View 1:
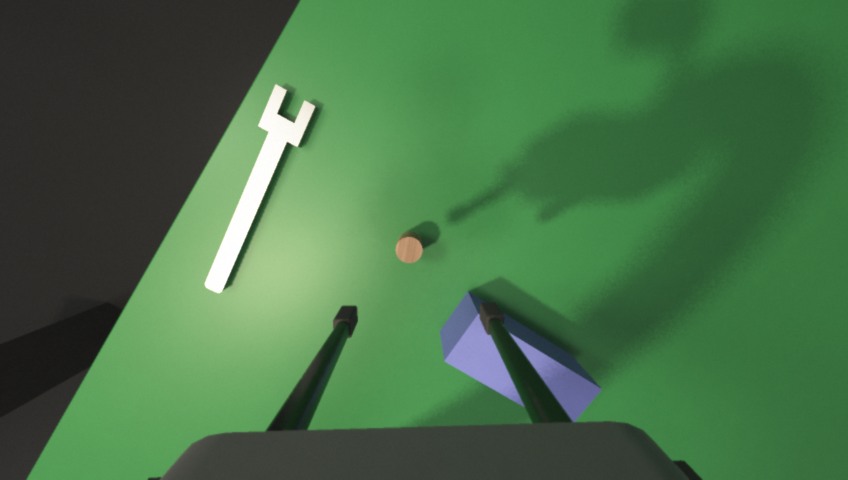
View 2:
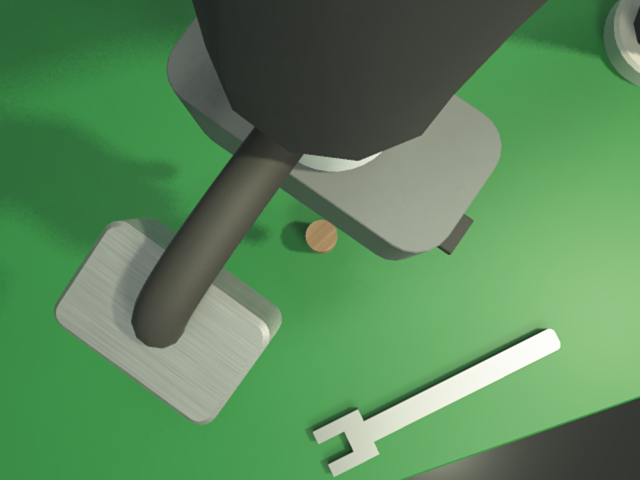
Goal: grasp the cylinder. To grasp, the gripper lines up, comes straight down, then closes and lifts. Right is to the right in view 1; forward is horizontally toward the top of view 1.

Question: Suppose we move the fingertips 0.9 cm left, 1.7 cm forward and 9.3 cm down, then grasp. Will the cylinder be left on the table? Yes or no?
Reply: Yes

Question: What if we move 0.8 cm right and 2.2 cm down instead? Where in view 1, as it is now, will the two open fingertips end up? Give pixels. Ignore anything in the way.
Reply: [375, 299] and [483, 297]

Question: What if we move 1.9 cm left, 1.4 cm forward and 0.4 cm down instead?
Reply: [325, 289] and [447, 287]

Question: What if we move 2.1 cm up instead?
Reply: [349, 331] and [487, 328]

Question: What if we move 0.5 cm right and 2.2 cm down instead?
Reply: [371, 299] and [479, 297]
